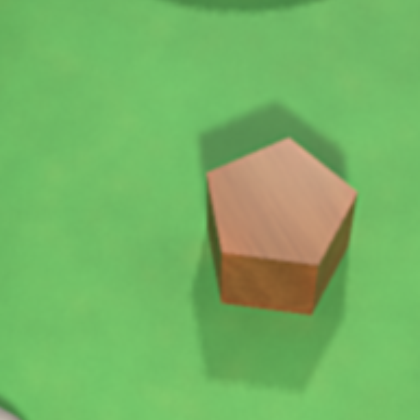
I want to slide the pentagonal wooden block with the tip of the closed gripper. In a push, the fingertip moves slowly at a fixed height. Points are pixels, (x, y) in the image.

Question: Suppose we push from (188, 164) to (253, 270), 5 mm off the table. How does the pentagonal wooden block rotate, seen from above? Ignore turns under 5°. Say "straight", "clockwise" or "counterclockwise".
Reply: counterclockwise
